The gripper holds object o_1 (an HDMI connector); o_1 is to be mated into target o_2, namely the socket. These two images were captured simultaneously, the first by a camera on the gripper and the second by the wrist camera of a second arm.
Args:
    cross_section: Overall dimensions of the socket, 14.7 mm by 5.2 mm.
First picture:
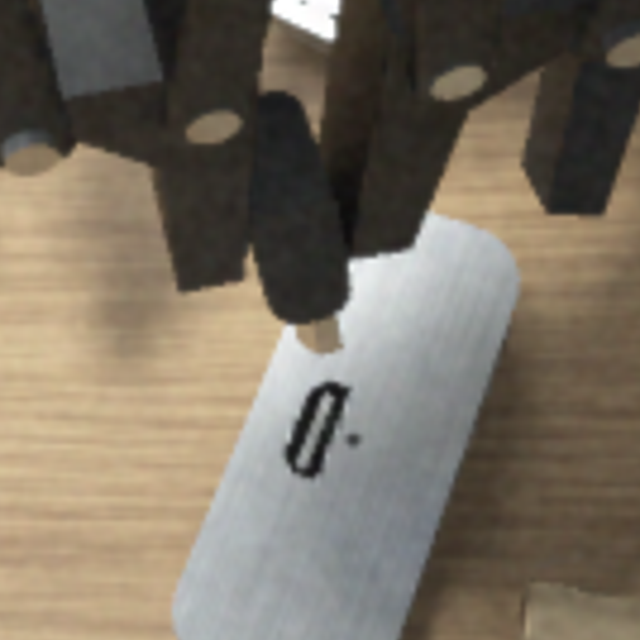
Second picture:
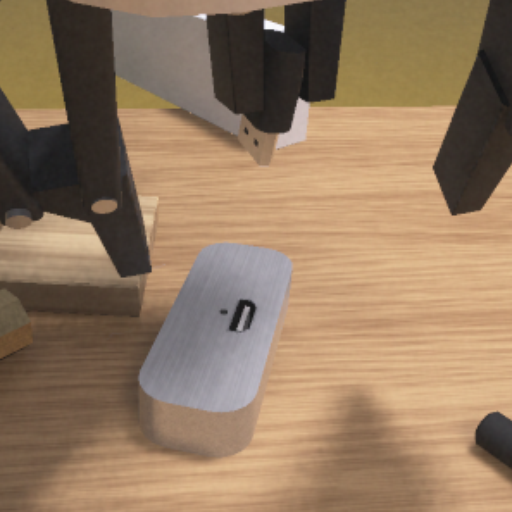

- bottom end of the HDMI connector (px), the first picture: [308, 303]
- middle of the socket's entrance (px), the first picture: [315, 427]
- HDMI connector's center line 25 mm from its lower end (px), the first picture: [278, 171]
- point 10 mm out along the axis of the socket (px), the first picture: [315, 396]
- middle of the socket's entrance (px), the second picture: [243, 315]
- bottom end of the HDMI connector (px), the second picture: [256, 152]
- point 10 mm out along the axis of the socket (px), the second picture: [245, 284]
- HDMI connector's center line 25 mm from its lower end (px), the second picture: [277, 54]
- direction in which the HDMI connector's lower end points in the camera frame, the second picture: [-0.16, 0.84, 0.53]
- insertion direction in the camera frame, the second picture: [-0.04, 0.87, 0.50]
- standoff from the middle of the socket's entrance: 45.1 mm
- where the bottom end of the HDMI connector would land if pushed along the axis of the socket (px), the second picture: [244, 304]
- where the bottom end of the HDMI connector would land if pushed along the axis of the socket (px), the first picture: [307, 463]

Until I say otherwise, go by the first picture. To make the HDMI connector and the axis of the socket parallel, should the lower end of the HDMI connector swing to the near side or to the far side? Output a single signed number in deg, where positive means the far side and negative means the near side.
+3

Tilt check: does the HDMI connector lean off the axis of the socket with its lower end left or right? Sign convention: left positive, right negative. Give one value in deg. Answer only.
-7

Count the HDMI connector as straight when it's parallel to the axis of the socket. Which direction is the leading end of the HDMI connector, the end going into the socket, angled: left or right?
right

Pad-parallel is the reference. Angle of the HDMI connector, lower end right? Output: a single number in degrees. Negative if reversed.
+9

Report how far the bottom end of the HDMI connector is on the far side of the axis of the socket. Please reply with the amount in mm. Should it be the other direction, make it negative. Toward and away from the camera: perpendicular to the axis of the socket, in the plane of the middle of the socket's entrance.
-5.2

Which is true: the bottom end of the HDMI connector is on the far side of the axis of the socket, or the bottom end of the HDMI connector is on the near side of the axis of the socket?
near side

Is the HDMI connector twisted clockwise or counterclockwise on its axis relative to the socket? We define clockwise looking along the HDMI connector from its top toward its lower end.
counterclockwise

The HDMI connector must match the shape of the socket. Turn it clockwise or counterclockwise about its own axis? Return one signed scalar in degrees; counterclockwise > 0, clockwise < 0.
-34

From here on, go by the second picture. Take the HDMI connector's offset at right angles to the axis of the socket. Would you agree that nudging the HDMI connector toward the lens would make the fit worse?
No
